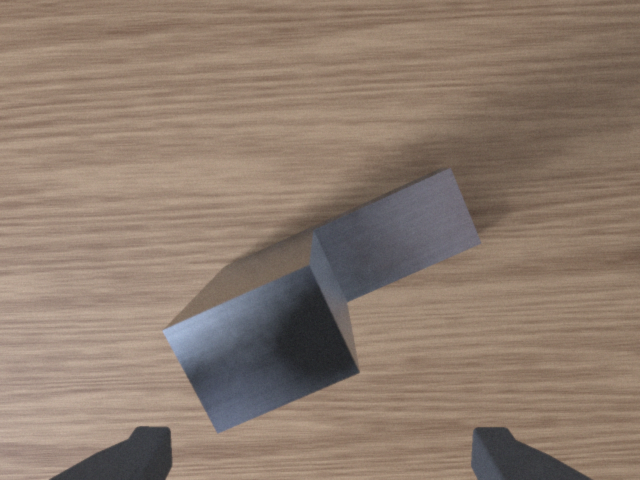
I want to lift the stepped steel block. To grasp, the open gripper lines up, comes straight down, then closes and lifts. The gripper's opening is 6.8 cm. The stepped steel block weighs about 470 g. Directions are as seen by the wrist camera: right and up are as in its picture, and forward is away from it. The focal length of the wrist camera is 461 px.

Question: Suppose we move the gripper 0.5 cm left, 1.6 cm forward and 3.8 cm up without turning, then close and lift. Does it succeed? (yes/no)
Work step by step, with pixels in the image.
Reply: Open fingertips: (174, 276) and (433, 276)
Their height above the table: 3.1 cm
Way in: clear.
The fingers overlap it by 2.9 cm from their tips.
Width at the pads: 3.3 cm
Once gripped, the pads press on it about 10° from head-on.
Weight: about 470 g
Center of mass: (302, 291), 1.1 cm horizontally from the middle of where it's gripped
The pads can hold that.
Answer: yes

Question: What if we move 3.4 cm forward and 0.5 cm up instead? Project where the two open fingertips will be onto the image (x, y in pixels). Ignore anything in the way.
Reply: (208, 377) and (433, 378)

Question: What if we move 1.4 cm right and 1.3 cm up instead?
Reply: (233, 389) and (532, 389)
